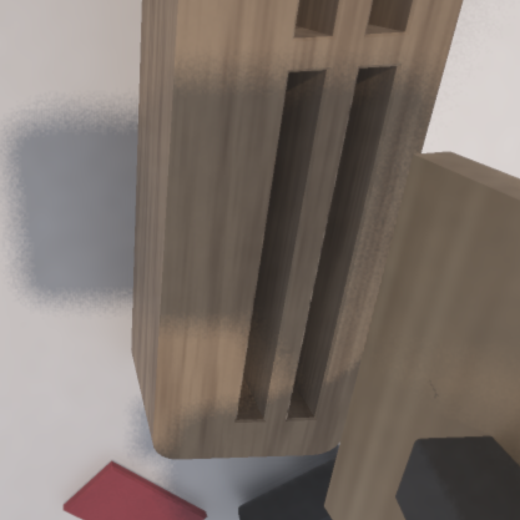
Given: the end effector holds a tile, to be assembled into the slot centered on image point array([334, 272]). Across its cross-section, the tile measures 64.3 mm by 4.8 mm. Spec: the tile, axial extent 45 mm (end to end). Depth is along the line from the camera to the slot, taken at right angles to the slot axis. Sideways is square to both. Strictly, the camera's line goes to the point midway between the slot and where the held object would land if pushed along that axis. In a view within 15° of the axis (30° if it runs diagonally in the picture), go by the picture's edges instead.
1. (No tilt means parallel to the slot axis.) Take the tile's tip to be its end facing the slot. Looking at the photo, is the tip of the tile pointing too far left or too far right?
It's pointing too far left.
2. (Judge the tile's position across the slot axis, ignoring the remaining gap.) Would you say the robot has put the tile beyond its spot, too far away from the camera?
Yes
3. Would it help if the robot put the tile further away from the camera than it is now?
No
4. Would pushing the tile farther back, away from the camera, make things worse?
Yes
